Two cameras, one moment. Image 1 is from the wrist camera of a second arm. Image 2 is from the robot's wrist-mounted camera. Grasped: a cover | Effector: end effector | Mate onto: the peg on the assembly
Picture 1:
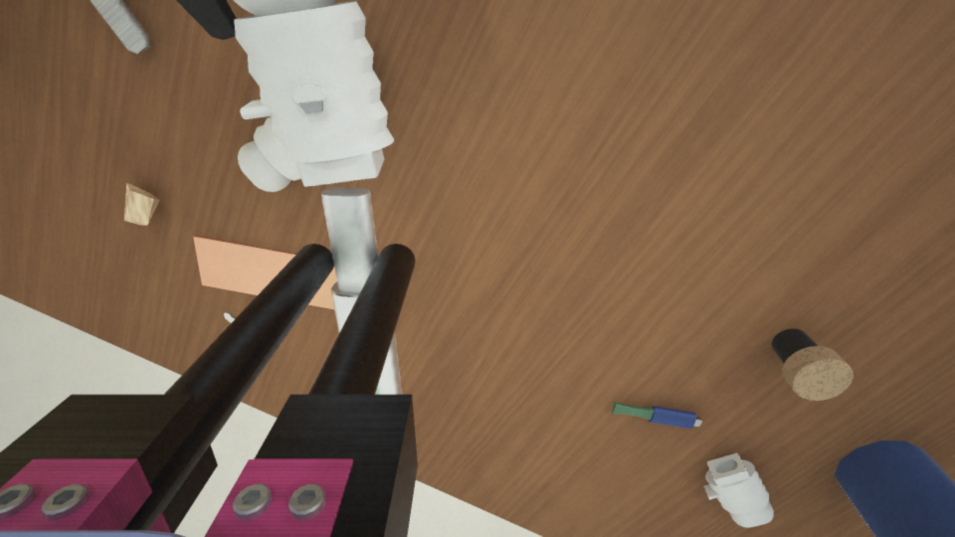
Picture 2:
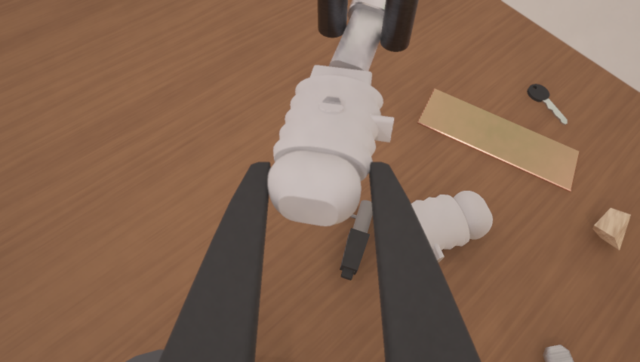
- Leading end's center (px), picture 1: (345, 172)
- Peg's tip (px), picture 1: (345, 191)
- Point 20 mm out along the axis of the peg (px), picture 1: (336, 133)
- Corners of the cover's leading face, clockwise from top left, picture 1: (317, 167), (384, 158), (377, 177), (303, 187)
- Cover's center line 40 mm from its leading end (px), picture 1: (306, 46)
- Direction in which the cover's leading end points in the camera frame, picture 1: [0.12, 0.81, 0.57]
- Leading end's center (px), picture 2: (342, 84)
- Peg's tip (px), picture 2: (347, 71)
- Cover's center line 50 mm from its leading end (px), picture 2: (319, 167)
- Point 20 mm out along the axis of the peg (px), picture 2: (334, 103)
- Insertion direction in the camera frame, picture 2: [0.31, -0.80, 0.52]
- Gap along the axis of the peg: 6.3 mm
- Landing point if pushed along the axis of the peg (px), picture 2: (345, 75)
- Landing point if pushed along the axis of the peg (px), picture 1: (348, 189)
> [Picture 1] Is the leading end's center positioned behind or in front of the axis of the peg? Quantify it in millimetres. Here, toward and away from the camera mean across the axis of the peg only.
Behind, 1.9 mm
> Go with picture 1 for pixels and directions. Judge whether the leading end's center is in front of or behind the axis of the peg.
Behind
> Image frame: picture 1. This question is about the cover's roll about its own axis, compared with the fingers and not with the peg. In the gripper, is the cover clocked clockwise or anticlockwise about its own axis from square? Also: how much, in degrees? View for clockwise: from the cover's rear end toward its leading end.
Clockwise, 0.1 deg
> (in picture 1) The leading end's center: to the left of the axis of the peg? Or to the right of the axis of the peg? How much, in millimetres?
Right, 1.1 mm
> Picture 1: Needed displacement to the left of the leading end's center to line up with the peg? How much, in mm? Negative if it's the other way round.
1.1
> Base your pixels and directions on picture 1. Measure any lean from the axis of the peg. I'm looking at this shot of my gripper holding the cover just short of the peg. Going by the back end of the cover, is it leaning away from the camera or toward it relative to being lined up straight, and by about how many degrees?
Toward the camera, 4.5°
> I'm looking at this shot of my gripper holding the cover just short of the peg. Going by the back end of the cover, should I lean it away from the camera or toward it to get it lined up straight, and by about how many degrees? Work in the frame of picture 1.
Away from the camera, 4.5°
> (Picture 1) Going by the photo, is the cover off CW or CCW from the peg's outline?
It's off 9.9° CCW.
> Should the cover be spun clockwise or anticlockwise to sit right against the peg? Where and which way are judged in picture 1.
clockwise
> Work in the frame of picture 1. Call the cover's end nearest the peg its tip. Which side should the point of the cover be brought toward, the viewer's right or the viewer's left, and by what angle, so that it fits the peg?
The viewer's left, 8.2°
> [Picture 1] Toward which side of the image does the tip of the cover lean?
Right
